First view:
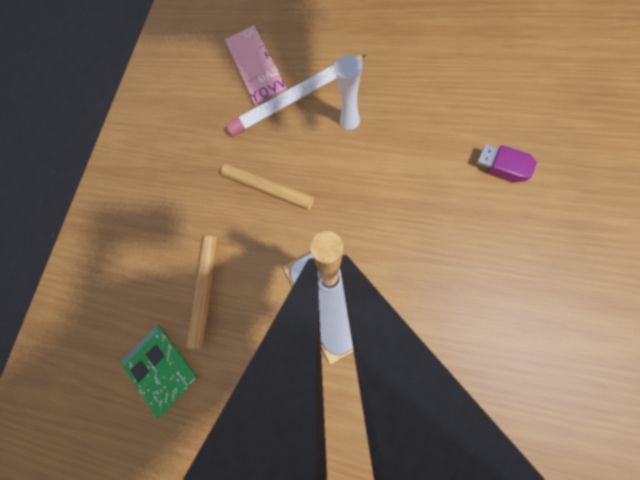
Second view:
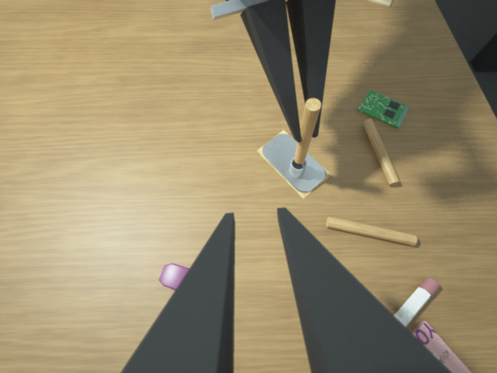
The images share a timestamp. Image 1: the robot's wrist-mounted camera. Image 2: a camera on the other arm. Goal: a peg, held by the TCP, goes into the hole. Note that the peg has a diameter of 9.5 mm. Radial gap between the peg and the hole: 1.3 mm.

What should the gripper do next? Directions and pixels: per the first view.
It's lined up and straight, so slide it straight in.
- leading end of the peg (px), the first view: (329, 276)
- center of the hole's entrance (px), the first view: (329, 278)
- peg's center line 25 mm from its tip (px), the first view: (328, 270)
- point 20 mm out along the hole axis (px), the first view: (329, 274)
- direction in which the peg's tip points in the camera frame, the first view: [0.04, 0.28, 0.96]
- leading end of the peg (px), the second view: (299, 159)
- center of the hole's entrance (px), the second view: (298, 163)
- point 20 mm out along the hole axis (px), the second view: (301, 152)
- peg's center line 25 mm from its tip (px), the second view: (303, 145)
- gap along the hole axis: 8.4 mm
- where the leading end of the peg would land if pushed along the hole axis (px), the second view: (298, 163)
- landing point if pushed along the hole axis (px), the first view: (329, 278)
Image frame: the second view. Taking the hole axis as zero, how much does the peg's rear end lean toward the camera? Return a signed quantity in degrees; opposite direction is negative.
0
